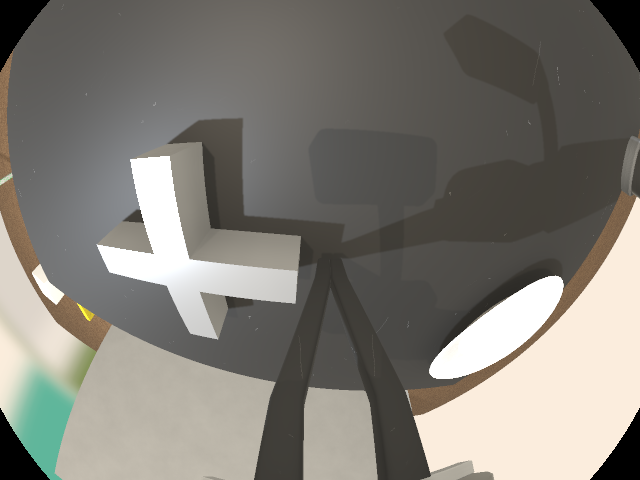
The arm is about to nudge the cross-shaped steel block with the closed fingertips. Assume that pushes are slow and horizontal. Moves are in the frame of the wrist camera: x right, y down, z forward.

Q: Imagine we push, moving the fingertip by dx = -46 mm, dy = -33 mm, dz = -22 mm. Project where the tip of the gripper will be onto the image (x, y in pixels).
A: (243, 207)

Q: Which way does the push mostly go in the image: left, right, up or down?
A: left

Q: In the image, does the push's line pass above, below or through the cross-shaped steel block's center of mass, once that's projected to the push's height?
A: Above it

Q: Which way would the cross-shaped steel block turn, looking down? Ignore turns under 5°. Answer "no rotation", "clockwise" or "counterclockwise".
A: counterclockwise
